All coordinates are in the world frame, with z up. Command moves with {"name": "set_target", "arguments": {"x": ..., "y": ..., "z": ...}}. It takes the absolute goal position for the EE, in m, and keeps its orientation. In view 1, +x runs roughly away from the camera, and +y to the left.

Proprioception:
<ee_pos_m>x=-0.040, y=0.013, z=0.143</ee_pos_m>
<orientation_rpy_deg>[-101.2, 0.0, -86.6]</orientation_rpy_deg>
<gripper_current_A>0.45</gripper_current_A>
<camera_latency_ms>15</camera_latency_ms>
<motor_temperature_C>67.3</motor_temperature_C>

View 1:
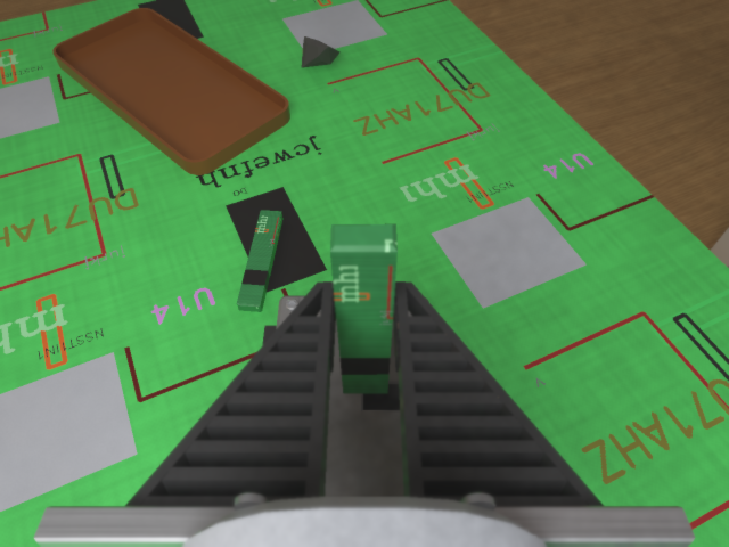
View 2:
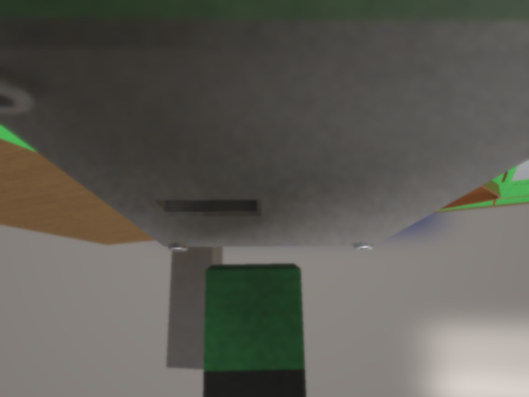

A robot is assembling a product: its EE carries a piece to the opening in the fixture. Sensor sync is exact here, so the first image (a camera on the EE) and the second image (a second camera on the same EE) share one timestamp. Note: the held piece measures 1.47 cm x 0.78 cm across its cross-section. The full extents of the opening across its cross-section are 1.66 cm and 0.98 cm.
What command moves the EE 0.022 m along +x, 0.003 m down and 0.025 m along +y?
{"name": "set_target", "arguments": {"x": -0.018, "y": 0.038, "z": 0.140}}
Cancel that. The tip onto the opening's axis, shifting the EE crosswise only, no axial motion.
{"name": "set_target", "arguments": {"x": -0.040, "y": 0.005, "z": 0.143}}
